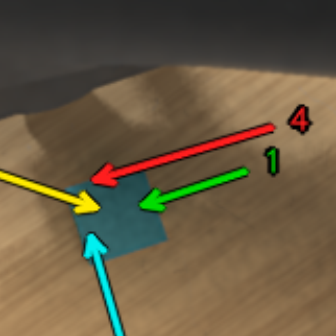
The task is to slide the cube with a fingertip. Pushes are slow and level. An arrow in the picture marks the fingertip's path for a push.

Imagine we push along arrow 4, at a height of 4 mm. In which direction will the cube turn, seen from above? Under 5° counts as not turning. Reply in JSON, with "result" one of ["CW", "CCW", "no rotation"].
{"result": "CCW"}
